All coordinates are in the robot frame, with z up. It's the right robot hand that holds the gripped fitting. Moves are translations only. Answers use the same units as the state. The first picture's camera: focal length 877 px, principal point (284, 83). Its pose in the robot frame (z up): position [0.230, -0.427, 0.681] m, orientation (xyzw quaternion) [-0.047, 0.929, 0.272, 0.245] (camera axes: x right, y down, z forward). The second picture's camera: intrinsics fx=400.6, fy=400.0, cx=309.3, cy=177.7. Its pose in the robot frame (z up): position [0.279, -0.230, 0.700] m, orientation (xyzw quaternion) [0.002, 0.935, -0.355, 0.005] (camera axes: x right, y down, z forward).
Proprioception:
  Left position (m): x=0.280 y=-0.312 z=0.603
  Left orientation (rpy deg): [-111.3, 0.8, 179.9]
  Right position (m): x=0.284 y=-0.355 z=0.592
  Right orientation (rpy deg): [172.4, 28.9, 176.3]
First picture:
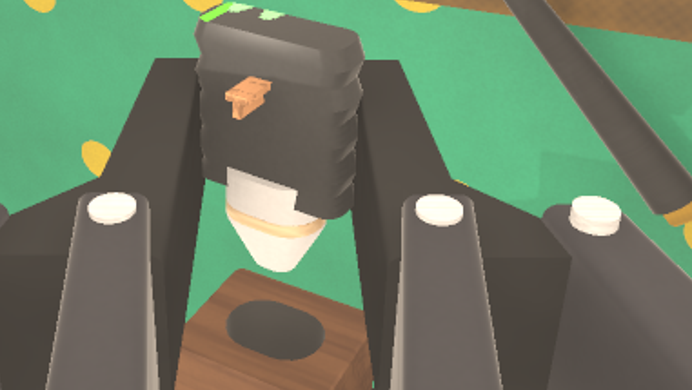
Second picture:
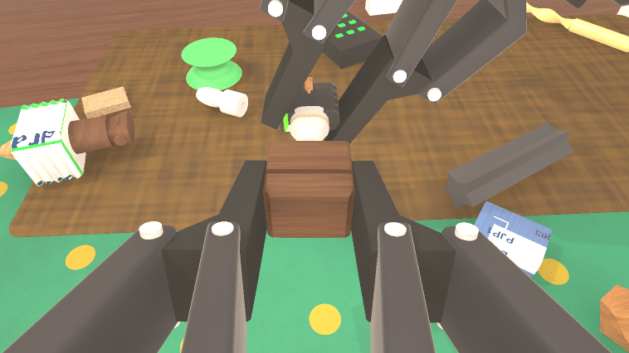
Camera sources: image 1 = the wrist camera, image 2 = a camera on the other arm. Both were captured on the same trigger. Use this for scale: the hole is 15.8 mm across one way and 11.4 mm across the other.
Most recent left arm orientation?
[-111.3, 0.8, 179.9]

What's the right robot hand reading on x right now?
0.284 m

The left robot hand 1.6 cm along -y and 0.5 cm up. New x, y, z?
x=0.280 y=-0.328 z=0.608

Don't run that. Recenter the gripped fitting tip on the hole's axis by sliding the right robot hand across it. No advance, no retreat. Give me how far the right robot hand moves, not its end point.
x=0.000 y=0.000 z=0.000
